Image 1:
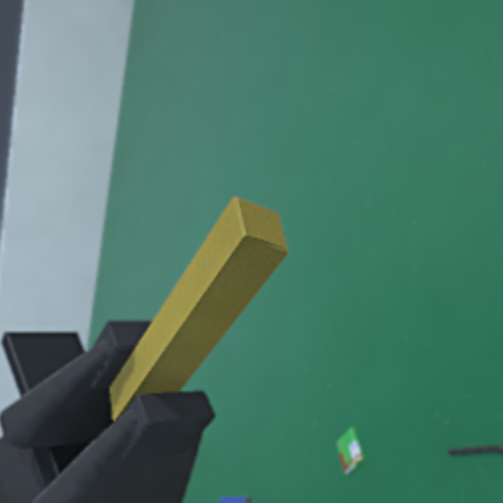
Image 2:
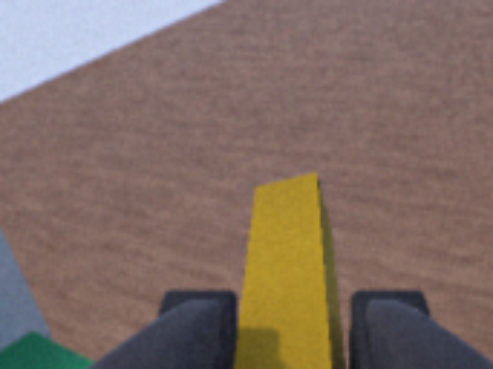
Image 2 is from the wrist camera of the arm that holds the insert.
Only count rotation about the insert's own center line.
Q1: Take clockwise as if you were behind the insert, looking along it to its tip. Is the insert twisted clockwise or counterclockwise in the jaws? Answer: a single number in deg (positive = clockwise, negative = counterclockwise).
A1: -14.7
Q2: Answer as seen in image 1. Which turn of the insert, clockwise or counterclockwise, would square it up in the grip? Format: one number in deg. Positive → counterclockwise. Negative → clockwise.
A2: 14.7
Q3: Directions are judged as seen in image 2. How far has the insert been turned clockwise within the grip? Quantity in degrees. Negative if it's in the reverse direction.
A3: -14.7
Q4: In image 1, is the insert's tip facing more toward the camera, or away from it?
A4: Toward
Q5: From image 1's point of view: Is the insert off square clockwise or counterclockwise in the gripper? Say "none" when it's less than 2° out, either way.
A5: Clockwise
